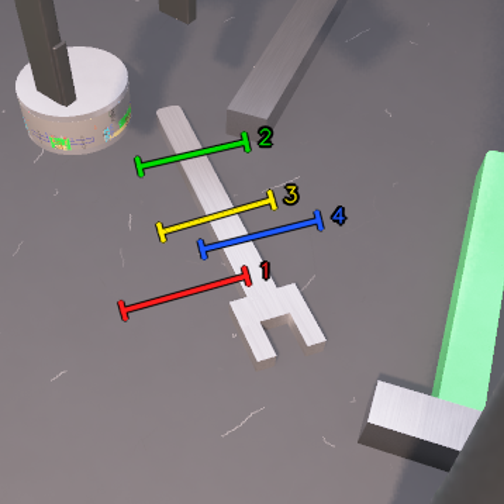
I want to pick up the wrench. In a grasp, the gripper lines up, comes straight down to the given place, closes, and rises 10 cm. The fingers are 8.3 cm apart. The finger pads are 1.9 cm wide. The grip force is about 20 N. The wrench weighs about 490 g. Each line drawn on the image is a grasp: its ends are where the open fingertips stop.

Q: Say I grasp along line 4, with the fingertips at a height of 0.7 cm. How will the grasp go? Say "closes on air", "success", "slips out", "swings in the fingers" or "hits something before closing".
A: success
